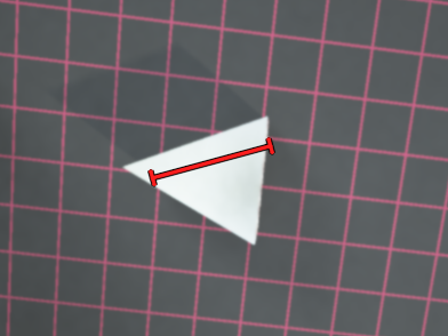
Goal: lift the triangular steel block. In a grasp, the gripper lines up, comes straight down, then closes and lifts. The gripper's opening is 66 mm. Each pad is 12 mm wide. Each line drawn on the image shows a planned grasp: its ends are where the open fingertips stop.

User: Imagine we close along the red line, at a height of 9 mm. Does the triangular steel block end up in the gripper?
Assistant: No
